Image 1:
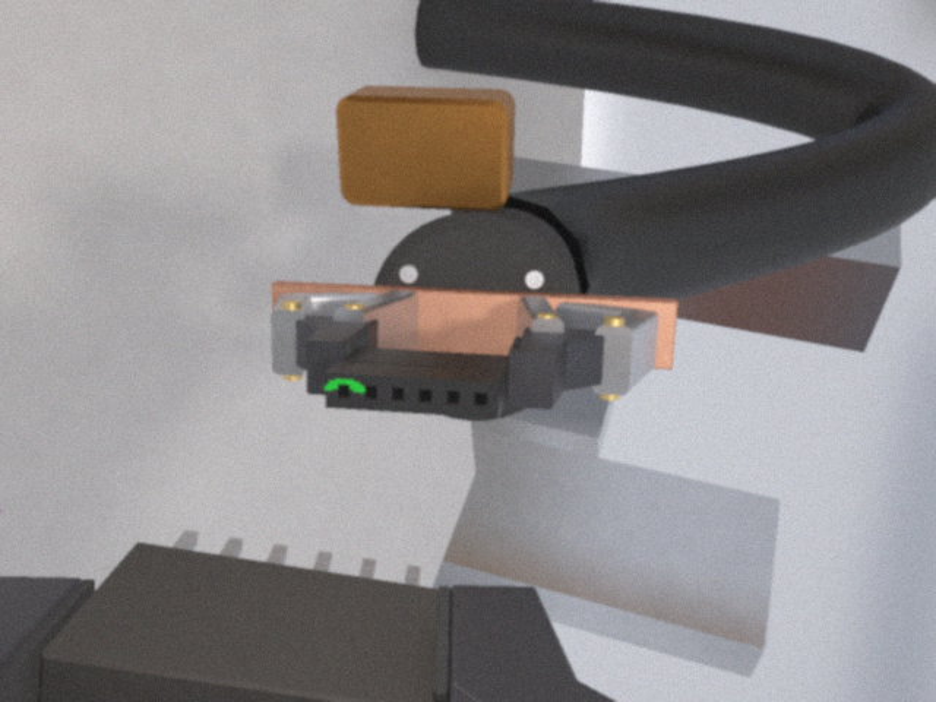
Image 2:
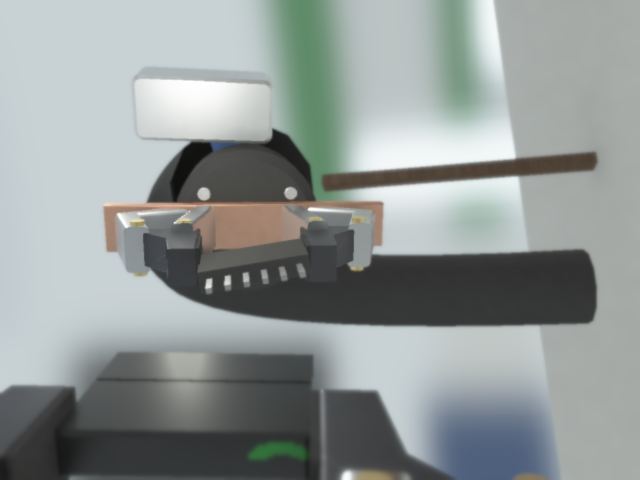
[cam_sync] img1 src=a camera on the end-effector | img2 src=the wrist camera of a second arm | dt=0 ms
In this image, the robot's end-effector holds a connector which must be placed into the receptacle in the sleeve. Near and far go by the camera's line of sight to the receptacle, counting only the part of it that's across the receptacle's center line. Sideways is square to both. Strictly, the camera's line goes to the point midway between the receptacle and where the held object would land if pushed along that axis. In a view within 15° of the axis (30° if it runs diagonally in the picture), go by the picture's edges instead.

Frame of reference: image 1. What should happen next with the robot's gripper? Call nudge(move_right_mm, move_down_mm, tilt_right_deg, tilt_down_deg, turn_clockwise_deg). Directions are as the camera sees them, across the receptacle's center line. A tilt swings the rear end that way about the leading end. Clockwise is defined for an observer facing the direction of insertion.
nudge(0.1, -3.1, -9, 0, -8)
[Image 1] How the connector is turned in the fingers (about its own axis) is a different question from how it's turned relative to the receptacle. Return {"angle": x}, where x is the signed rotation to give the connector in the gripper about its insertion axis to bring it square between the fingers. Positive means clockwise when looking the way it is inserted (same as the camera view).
{"angle": -8}
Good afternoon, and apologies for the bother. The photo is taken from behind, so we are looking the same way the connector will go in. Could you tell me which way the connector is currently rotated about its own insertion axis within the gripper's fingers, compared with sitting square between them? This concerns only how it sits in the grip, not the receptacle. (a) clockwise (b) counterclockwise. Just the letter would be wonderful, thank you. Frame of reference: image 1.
a
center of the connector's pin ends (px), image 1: [302, 554]
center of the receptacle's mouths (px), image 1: [410, 395]
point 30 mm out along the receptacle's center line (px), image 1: [368, 447]
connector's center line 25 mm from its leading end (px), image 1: [249, 685]
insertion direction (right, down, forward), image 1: [0.14, -0.20, 0.97]
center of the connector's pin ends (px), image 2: [256, 282]
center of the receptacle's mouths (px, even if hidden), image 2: [216, 372]
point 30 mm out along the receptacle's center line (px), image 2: [241, 309]
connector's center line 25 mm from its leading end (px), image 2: [253, 258]
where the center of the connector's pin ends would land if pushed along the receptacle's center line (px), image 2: [216, 389]
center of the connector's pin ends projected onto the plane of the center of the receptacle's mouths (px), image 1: [410, 411]
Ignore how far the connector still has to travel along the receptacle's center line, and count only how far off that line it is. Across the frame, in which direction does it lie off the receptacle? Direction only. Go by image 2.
right
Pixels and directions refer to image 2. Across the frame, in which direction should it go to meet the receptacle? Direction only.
left
